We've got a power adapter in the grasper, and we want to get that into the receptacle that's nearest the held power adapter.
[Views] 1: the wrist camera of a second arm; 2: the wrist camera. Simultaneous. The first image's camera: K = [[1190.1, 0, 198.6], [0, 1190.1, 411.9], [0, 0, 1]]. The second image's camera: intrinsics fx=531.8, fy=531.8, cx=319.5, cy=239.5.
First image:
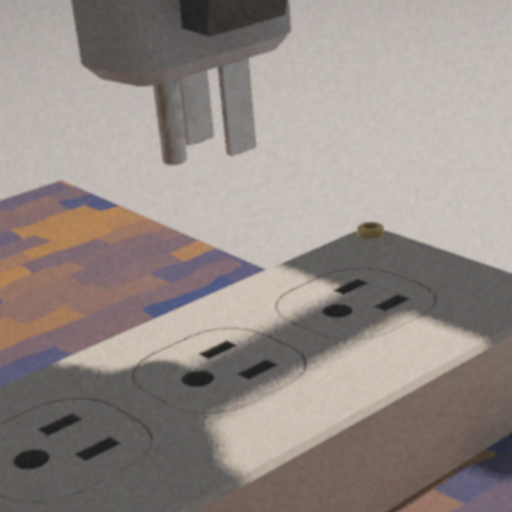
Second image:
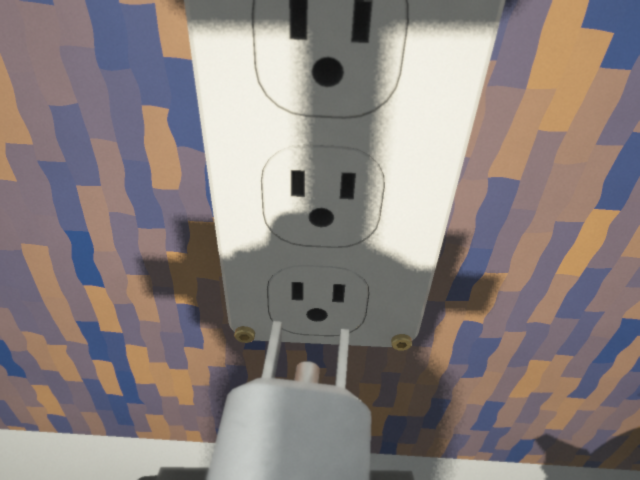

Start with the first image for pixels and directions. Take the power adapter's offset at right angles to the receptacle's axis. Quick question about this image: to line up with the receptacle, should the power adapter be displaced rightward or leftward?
It should be displaced rightward.
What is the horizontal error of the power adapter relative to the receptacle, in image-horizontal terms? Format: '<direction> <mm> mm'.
left 0.8 mm
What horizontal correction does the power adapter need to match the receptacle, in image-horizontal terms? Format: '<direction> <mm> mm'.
right 0.8 mm
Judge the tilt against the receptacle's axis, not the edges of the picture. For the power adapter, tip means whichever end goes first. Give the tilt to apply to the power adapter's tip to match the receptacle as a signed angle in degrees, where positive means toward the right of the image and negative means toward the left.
-2°
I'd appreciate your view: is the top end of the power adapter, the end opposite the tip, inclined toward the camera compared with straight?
No
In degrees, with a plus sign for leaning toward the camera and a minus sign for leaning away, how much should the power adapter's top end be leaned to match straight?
+3°
